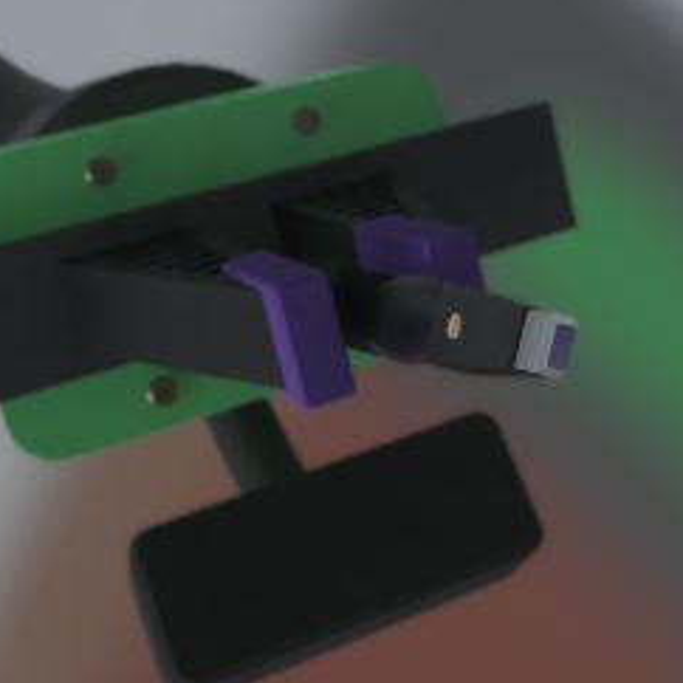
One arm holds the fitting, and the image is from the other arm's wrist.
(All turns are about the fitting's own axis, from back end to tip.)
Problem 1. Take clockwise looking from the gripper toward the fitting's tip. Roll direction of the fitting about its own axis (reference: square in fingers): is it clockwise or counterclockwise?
Counterclockwise
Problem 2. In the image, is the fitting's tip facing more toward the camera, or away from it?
Toward
